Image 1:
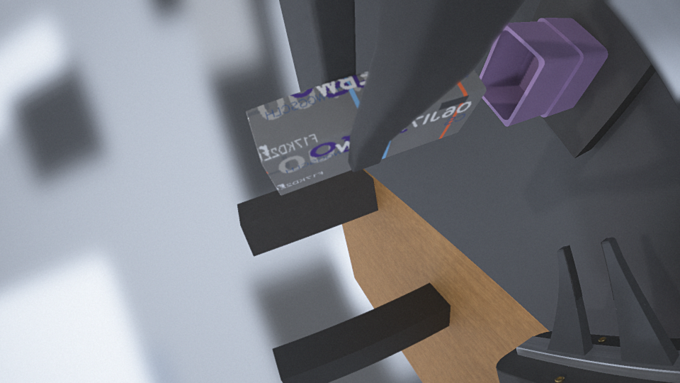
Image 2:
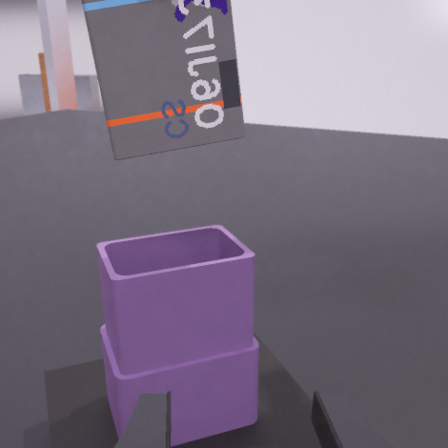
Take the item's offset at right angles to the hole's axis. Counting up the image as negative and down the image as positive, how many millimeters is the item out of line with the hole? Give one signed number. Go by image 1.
+2.8 mm
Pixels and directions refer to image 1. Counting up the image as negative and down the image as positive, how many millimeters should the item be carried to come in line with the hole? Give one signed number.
-2.8 mm
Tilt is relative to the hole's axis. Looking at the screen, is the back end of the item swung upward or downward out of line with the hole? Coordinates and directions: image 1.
downward
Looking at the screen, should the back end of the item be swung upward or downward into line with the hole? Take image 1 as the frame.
upward
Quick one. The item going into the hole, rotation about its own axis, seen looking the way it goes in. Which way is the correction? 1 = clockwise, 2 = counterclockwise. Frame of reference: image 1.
2
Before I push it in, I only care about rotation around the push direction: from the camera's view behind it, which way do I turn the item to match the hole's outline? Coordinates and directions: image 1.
Counterclockwise
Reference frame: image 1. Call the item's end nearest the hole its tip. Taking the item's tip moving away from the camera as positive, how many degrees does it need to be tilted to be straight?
6°
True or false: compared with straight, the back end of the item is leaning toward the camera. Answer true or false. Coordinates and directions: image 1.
false
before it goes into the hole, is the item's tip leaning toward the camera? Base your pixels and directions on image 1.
yes
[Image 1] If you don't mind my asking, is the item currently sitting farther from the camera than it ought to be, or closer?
closer
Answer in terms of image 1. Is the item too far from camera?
No
